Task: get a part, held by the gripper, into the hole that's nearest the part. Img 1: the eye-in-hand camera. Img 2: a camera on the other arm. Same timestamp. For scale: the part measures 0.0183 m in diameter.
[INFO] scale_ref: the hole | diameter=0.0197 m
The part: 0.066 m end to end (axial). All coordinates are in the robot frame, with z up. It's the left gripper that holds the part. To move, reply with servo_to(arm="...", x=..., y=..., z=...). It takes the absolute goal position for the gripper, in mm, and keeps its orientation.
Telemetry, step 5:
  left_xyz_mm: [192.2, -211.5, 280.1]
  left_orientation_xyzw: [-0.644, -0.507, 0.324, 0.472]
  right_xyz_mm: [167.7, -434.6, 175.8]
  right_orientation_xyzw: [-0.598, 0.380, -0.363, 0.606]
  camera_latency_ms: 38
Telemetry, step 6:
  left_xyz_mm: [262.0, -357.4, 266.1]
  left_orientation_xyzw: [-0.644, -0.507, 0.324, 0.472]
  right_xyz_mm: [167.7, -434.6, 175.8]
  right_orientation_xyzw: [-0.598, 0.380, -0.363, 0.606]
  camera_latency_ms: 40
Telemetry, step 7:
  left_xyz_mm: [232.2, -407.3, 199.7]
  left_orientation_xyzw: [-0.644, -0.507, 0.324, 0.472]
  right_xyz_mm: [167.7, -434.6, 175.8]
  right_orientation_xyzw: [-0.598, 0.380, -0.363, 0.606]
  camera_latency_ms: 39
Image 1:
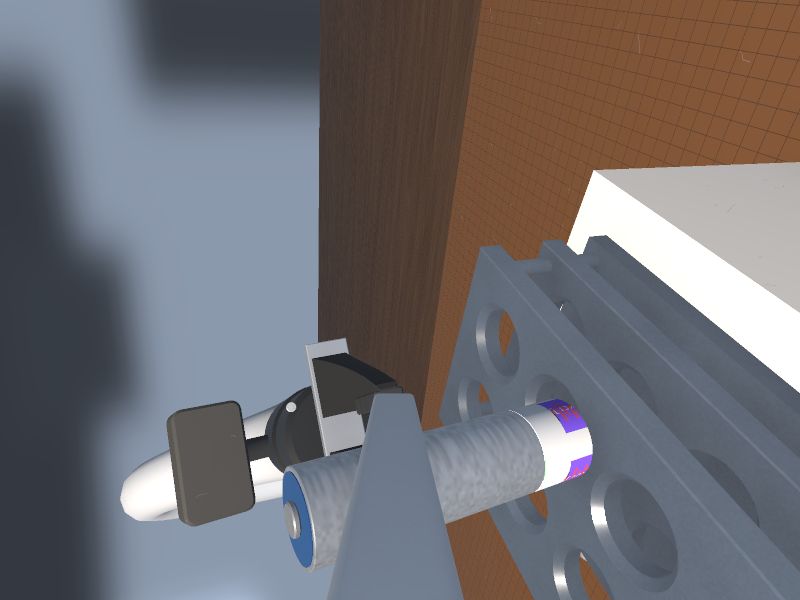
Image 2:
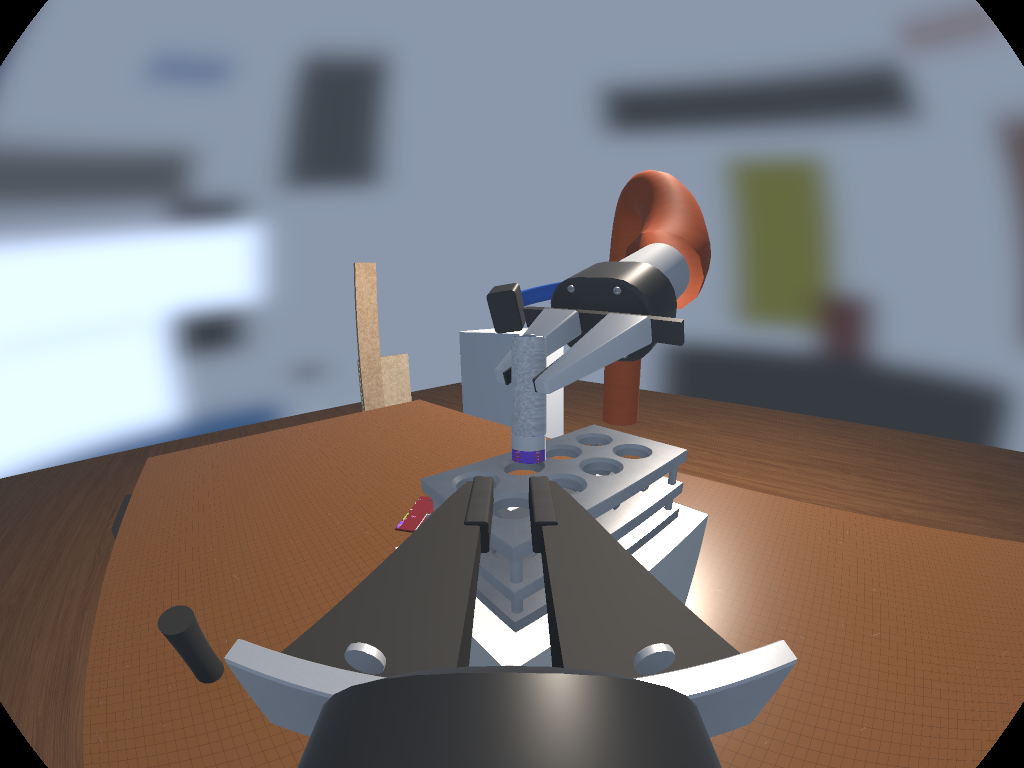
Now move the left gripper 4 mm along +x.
servo_to(arm="left", x=236.2, y=-407.3, z=199.7)
